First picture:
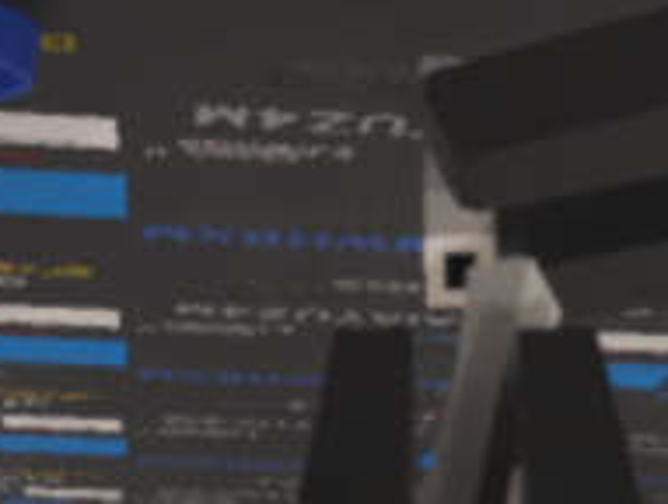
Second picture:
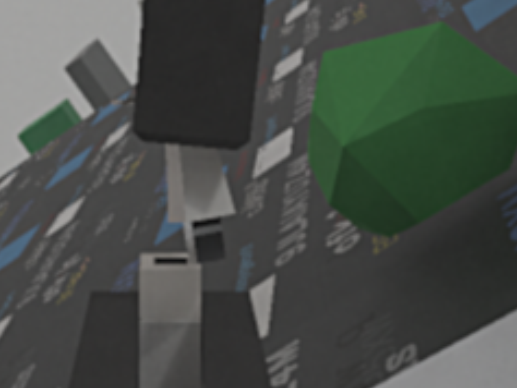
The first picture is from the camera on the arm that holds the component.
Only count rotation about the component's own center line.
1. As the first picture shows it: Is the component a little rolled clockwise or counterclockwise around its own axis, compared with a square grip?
counterclockwise

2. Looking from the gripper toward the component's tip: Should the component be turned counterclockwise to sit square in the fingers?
no

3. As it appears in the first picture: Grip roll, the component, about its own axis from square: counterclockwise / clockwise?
counterclockwise
